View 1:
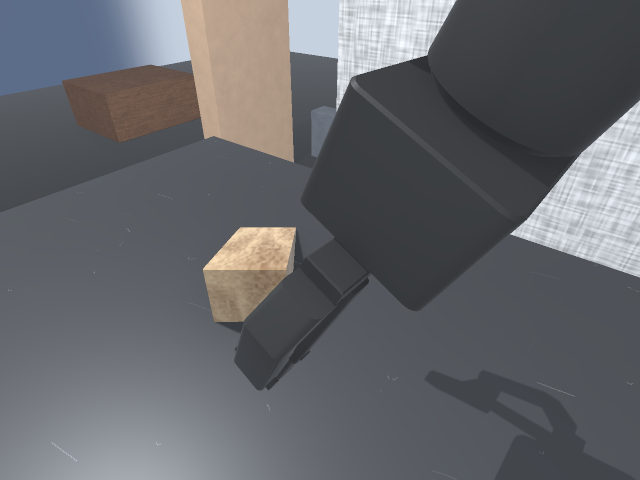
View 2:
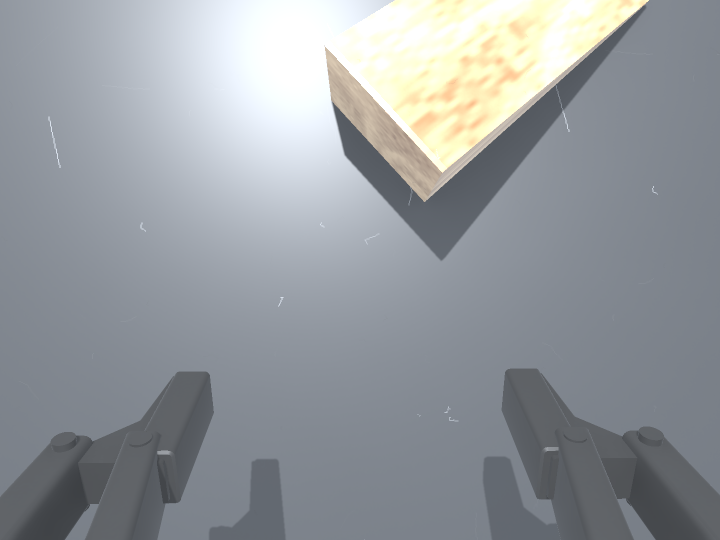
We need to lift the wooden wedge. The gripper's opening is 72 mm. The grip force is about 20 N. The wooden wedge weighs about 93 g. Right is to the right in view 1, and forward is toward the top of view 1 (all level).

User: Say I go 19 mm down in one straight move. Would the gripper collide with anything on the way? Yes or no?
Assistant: No
